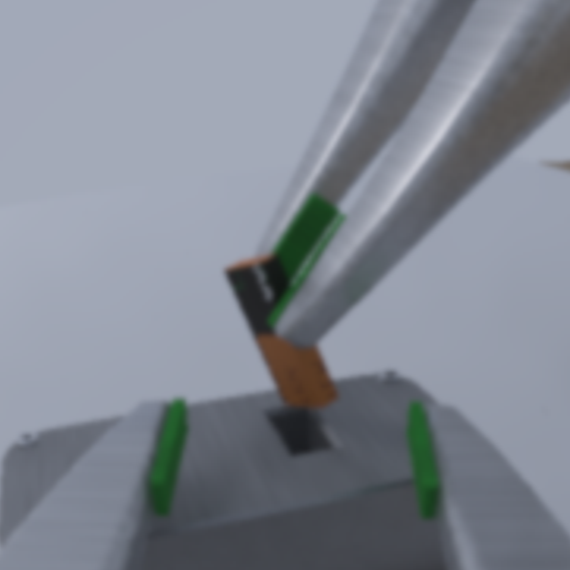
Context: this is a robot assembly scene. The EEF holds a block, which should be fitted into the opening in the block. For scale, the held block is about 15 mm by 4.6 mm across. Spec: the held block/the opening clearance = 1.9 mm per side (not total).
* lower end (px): (311, 401)
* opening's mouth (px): (301, 427)
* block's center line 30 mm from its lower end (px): (251, 265)
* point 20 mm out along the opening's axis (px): (296, 332)
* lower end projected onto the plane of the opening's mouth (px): (311, 415)

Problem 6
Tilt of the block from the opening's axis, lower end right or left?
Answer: right

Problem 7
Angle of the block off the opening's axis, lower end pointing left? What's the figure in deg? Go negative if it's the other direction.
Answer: -20.4

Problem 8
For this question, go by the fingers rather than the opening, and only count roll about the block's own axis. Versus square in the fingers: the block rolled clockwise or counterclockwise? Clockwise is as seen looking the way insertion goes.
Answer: counterclockwise

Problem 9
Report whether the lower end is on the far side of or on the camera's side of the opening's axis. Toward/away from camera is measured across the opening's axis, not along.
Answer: far side

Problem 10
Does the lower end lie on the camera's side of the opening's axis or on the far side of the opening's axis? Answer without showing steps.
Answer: far side

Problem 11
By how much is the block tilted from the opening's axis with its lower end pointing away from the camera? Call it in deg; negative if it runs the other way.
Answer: -7.5

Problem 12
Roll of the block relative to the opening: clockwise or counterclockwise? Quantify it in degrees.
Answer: counterclockwise, 18.7 deg

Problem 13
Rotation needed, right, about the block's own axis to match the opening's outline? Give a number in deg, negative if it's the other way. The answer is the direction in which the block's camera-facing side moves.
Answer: -18.7
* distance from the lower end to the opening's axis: 5.6 mm
